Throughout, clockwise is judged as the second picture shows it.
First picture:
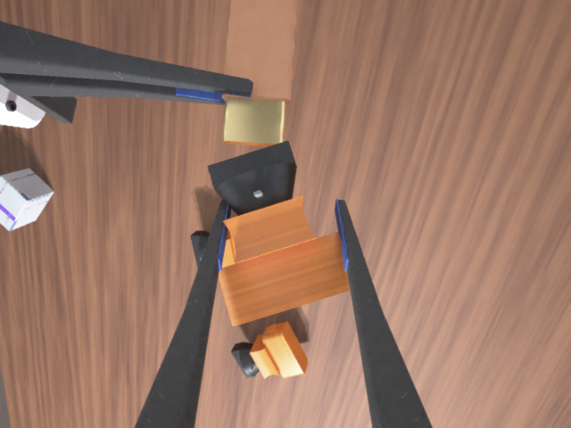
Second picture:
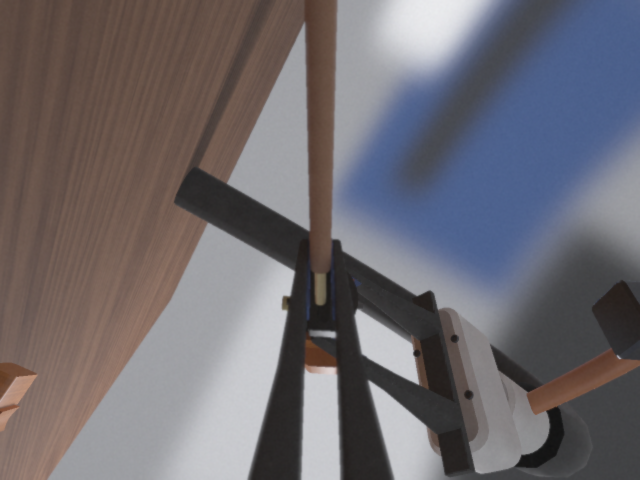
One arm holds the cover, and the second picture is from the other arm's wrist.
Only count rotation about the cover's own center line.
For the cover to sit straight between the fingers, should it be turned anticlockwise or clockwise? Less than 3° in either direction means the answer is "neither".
Anticlockwise
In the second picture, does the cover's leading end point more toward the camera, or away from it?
Toward
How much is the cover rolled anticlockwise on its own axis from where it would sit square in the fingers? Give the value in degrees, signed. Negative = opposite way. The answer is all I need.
-3.7
